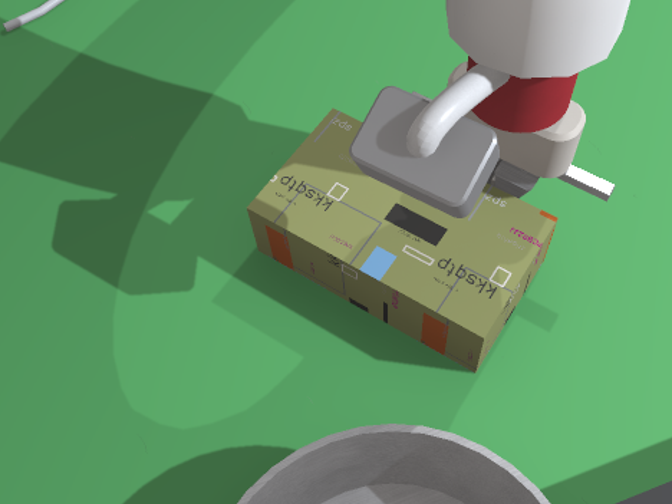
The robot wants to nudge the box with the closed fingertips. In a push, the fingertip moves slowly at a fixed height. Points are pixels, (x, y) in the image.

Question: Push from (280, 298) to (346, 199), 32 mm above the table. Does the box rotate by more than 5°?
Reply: Yes
